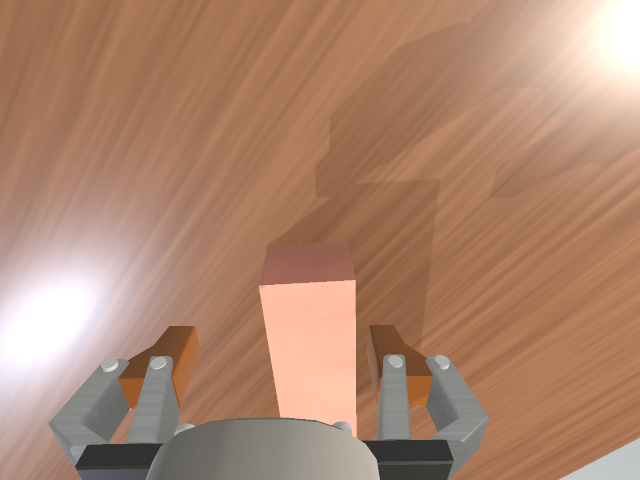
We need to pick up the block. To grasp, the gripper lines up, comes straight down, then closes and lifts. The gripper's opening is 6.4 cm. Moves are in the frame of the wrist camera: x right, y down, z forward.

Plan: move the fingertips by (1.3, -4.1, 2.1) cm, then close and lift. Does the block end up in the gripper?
No

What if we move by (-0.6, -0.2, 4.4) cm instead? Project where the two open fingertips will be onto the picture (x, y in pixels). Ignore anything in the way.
(216, 311) and (343, 311)

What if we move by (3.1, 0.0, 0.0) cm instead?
(279, 340) and (447, 339)
